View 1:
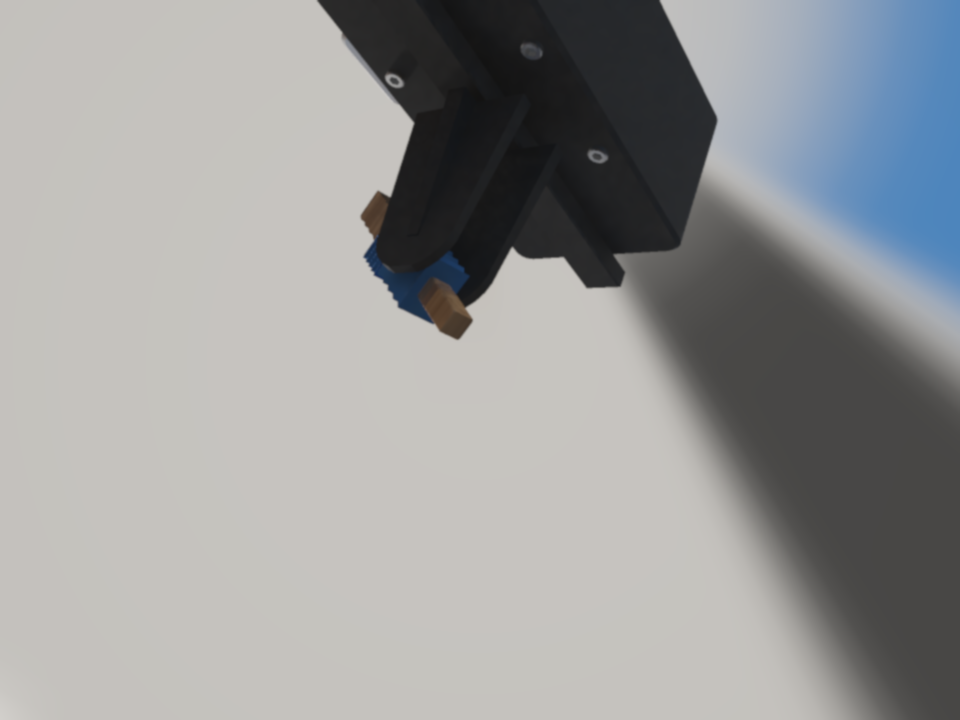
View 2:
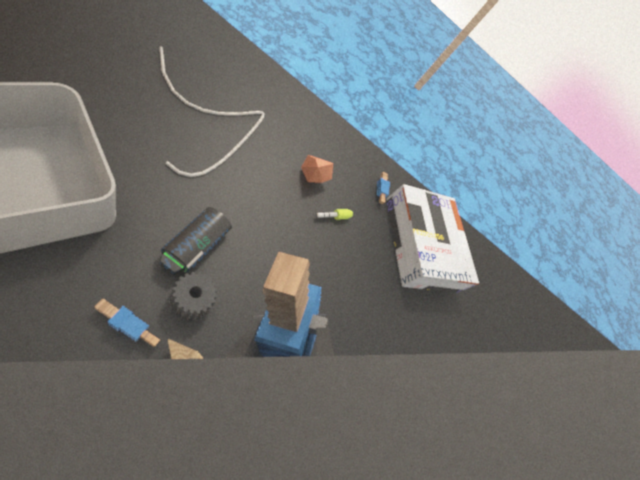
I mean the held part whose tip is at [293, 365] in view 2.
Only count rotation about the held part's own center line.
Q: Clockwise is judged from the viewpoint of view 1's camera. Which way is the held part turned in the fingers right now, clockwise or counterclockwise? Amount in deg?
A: Counterclockwise, 17 deg
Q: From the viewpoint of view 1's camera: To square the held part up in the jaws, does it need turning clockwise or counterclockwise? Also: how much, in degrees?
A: Clockwise, 17 deg
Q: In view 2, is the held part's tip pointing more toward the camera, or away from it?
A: Away
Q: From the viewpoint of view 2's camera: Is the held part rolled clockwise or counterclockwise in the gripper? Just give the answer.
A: Clockwise
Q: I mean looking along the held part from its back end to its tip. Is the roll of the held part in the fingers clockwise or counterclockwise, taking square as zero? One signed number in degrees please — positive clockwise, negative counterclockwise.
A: +17
